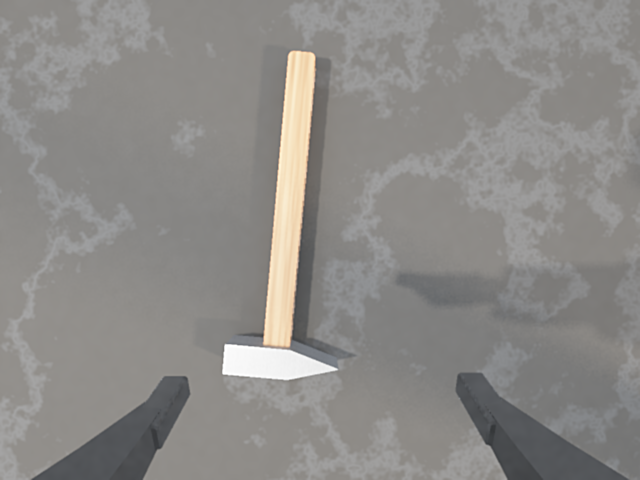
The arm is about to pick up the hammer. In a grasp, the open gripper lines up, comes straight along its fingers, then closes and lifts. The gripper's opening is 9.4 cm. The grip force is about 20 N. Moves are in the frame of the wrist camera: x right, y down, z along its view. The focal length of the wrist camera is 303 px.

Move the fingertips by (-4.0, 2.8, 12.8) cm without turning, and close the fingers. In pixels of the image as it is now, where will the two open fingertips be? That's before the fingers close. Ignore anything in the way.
(209, 342) and (330, 341)

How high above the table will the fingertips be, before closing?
1.0 cm

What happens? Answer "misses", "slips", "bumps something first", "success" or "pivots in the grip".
success
